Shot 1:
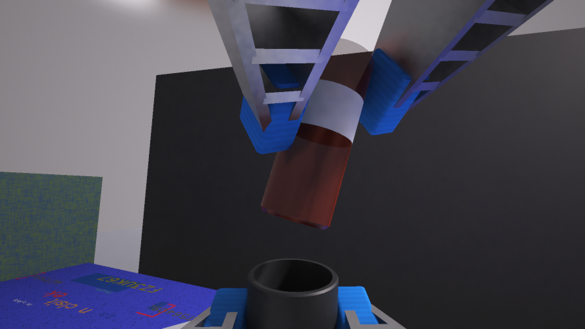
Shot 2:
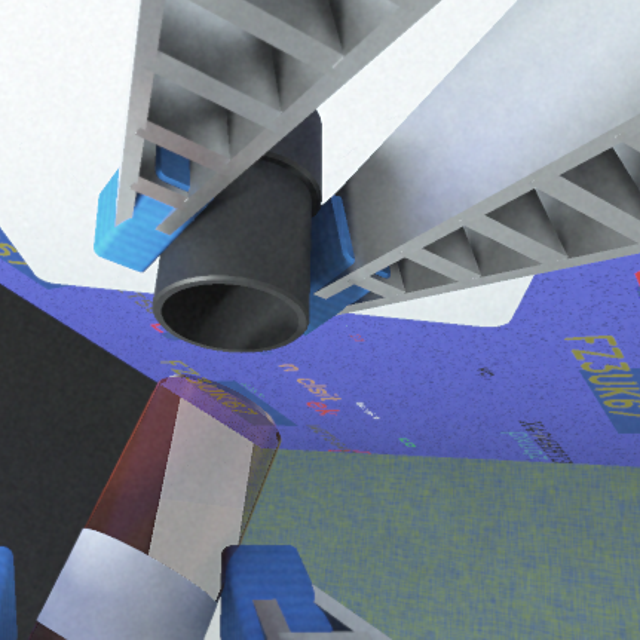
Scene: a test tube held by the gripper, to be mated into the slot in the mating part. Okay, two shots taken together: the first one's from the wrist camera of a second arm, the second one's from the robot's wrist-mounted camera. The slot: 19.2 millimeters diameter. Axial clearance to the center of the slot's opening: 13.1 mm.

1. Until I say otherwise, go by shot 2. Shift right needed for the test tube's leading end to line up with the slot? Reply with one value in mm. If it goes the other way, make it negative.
0.1
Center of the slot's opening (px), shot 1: [293, 273]
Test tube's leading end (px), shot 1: [293, 219]
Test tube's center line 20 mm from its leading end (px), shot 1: [316, 143]
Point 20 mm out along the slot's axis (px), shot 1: [295, 192]
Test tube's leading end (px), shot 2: [219, 408]
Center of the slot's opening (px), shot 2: [228, 319]
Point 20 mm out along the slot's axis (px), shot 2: [216, 457]
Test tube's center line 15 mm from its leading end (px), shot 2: [172, 512]
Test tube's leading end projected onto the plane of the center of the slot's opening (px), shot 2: [227, 321]
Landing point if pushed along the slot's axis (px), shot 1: [292, 272]
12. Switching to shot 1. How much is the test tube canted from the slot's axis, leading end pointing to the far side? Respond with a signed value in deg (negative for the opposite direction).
-10
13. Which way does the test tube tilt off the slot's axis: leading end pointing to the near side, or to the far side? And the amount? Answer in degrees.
10° to the near side
